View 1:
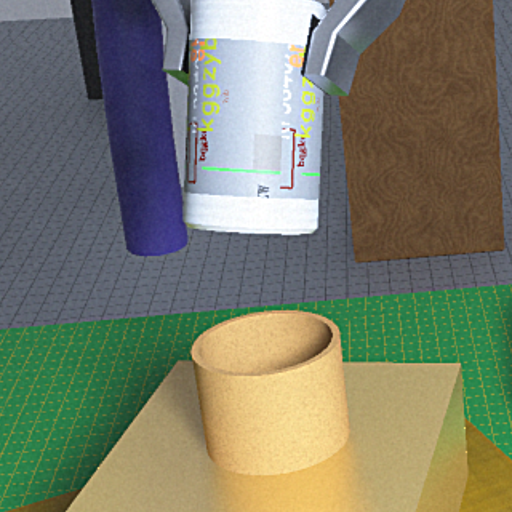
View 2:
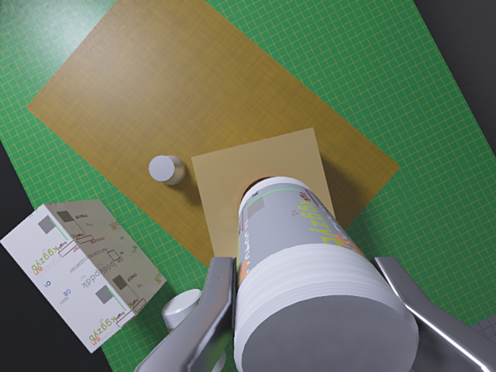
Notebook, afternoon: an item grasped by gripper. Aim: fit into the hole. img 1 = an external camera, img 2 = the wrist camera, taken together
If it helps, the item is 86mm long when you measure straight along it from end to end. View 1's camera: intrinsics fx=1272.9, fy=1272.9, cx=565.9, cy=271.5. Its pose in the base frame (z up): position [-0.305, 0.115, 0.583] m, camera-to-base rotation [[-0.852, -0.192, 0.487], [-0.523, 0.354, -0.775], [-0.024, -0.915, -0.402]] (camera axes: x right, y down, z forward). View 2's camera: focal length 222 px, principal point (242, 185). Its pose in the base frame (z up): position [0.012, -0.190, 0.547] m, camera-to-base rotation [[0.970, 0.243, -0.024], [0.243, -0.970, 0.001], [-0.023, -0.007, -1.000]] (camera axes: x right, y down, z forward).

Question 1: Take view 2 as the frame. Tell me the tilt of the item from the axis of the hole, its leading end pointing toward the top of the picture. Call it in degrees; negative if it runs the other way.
20
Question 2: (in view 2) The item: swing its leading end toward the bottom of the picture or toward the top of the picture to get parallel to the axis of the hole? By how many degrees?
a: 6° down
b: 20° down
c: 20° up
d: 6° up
b
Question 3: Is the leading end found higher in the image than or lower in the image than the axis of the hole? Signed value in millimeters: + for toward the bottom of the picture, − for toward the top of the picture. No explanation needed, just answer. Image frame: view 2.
-0.5
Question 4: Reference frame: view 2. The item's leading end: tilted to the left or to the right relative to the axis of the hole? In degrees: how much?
1° left
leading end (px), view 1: (250, 229)
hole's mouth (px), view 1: (266, 341)
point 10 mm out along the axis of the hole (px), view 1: (263, 318)
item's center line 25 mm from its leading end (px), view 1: (253, 163)
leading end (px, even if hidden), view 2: (278, 213)
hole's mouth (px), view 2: (270, 207)
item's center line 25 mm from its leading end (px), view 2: (285, 235)
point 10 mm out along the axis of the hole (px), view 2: (272, 208)
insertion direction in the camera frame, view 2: [0.02, 0.01, 1.00]
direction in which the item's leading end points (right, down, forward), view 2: [0.00, -0.34, 0.94]
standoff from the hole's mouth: 47.7 mm
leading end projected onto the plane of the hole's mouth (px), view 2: (270, 206)
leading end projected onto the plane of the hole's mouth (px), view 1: (265, 342)
